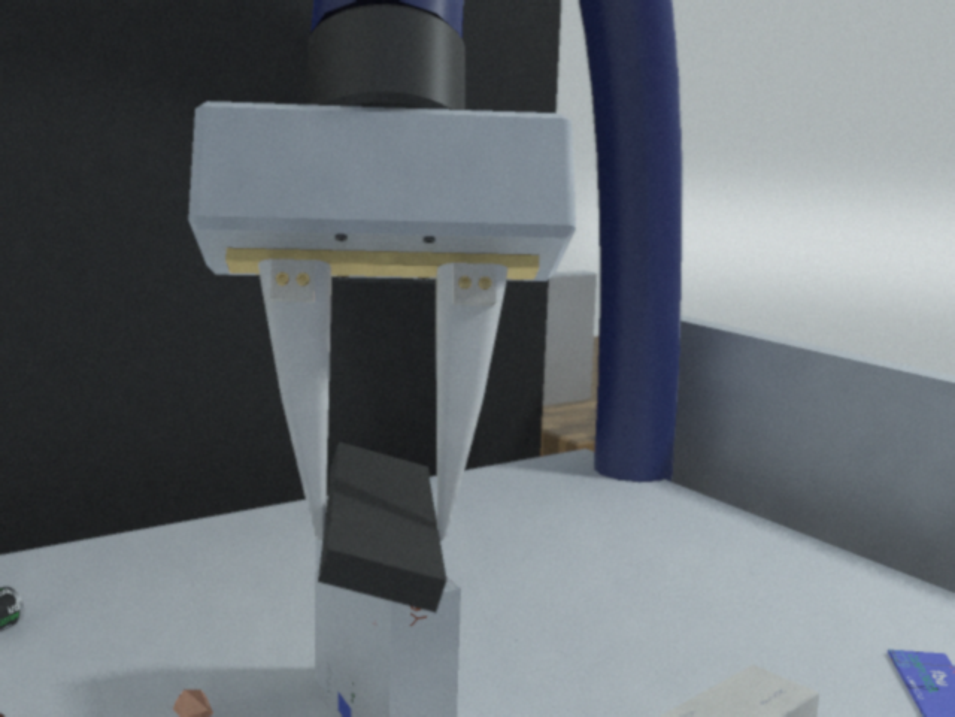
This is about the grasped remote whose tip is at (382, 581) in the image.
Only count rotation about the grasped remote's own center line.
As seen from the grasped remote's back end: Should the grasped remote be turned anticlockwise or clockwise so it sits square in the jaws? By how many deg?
Clockwise, 16°

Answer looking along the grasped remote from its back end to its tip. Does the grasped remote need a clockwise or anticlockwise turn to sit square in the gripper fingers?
Clockwise

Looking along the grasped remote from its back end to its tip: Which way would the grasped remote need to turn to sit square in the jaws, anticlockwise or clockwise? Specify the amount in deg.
Clockwise, 16°

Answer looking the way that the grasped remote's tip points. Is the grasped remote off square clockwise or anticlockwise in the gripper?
Anticlockwise
